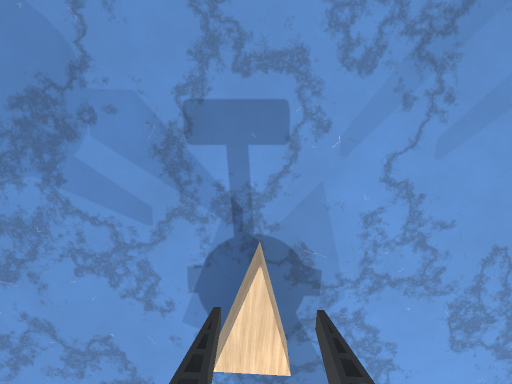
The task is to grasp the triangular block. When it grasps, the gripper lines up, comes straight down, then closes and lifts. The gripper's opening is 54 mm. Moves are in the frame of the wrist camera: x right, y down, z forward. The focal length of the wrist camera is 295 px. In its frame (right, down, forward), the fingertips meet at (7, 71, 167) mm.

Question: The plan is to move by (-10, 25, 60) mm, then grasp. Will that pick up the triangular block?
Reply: Yes.

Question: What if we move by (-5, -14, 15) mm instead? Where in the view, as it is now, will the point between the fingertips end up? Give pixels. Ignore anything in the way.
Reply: (259, 284)

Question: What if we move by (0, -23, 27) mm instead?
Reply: (266, 265)
